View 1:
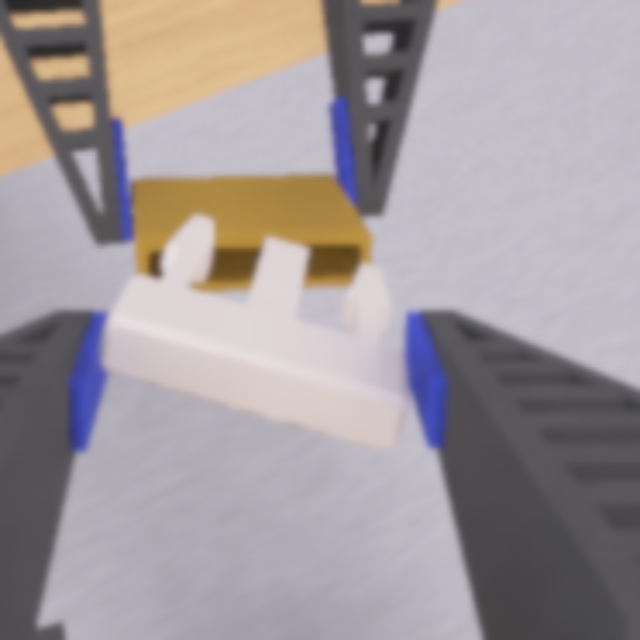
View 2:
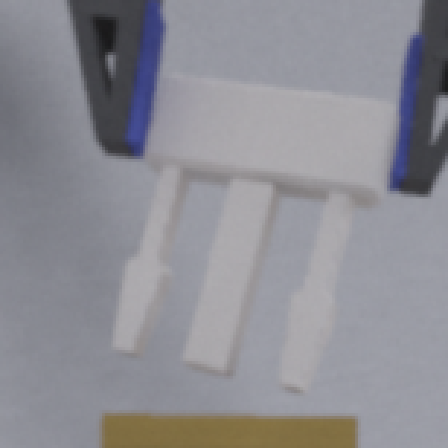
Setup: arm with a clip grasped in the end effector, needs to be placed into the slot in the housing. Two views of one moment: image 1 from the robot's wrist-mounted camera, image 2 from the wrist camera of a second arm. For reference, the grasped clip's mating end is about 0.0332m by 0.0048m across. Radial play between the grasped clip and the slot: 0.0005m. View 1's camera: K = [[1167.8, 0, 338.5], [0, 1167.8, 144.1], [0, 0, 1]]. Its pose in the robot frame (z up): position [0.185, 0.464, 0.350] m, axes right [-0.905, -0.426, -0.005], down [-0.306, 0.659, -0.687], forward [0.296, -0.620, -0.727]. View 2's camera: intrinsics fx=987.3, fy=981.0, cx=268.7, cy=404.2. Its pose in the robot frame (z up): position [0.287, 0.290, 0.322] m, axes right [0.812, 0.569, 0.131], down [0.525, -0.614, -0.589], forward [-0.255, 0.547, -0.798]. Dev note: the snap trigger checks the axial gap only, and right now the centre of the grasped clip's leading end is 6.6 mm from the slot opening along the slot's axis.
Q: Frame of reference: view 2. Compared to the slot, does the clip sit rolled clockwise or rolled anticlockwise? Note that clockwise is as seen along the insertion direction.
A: clockwise
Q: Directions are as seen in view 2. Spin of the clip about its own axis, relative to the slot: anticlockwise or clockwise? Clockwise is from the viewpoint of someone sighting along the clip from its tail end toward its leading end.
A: clockwise
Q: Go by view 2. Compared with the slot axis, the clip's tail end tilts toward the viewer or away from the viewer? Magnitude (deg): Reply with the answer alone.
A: 1 deg toward
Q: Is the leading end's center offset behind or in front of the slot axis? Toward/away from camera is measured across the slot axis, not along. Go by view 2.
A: in front
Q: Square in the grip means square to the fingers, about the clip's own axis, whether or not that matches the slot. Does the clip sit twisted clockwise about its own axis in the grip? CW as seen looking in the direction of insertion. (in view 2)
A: yes
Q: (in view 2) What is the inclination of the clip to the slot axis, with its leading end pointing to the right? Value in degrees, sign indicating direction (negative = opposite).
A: -14
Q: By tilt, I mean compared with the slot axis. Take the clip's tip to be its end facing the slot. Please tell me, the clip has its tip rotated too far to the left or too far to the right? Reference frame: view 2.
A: Too far to the left.
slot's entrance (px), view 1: (256, 263)
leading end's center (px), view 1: (284, 255)
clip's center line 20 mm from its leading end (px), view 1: (271, 307)
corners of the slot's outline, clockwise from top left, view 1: (147, 250), (362, 243), (361, 276), (148, 285)
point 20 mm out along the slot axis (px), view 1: (274, 314)
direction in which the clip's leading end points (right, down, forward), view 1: [0.04, -0.27, 0.96]
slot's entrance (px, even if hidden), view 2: (230, 418)
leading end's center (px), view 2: (207, 370)
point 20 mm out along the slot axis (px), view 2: (233, 288)
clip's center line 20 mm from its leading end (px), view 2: (242, 243)
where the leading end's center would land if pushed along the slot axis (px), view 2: (206, 415)
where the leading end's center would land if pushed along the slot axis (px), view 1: (277, 240)
